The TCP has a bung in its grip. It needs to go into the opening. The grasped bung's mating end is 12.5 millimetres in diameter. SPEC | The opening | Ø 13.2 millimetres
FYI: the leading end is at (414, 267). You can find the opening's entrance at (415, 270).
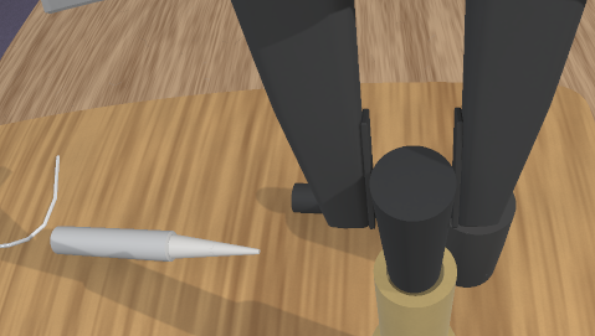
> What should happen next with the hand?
Swing the bung's top 12 degrees away from the viewer, pivoting on its leading end. Move the bung 1 mm away from the viewer. Then slide it straight in.
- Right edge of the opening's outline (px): (444, 270)
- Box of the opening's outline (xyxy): [386, 246, 444, 296]
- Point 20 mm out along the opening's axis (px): (416, 218)
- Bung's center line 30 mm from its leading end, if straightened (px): (415, 179)
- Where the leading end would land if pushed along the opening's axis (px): (414, 275)
